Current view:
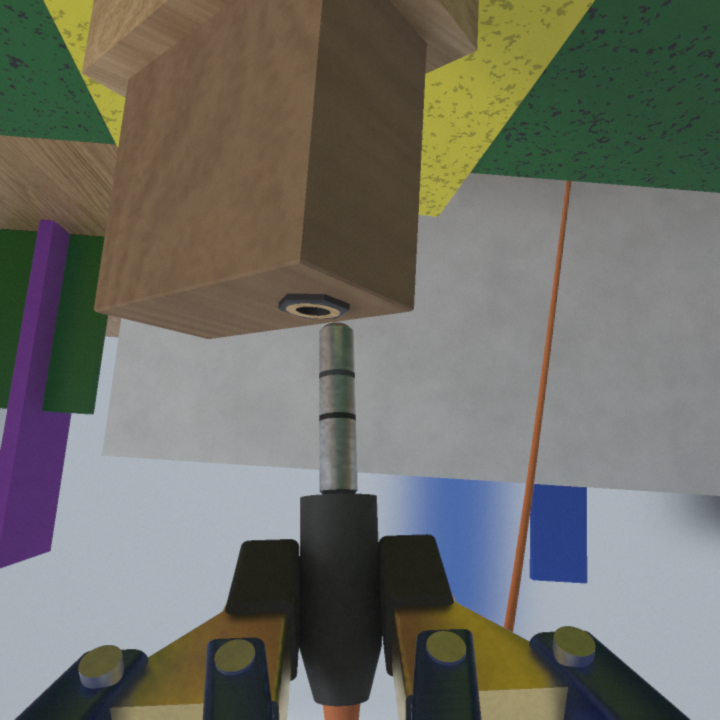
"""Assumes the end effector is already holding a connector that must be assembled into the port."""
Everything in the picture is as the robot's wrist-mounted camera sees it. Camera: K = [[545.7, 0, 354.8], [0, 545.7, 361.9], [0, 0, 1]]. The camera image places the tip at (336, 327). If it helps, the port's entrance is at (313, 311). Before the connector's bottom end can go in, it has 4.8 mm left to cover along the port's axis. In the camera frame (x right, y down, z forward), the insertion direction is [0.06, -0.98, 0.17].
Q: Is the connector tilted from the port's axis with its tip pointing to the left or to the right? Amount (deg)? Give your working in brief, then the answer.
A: Tip at (336, 327)
50 mm back along its center line: (340, 631)
If it were straight, that would be at (314, 620)
The difference has a component of 24.1 px to the right
At about 6.27 px/mm, that's 24.1 / 6.27 = 3.8 mm
Its tail end leans asin(3.8 / 50) = 4° that way, so its tip points to the left
Final answer: Left, 4°

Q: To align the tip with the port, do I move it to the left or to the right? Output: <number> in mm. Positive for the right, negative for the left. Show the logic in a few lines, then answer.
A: Tip at (336, 327), port at (313, 311)
Gap along the axis ≈ 4.8 mm
Pushed straight in, it lands at (338, 301)
Its miss has a component of 24.1 px to the right
Scale that way ≈ 5.27 px/mm
Offset = 24.1 / 5.27 = 4.6 mm
Final answer: -4.6

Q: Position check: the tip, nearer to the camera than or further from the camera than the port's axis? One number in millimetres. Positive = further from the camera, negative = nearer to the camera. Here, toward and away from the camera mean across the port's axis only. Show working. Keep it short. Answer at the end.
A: Tip at (336, 327), port at (313, 311)
Gap along the axis ≈ 4.8 mm
Pushed straight in, it lands at (338, 301)
Its miss has a component of 11.7 px nearer to the camera
Scale that way ≈ 1.39 px/mm
Offset = 11.7 / 1.39 = 8.4 mm
Final answer: -8.4

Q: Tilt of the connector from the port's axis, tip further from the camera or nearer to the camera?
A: Further

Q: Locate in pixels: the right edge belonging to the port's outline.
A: (330, 312)

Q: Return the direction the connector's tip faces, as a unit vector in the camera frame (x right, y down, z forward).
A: [-0.02, -0.95, 0.31]

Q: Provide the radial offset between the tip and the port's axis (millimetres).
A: 9.6 mm
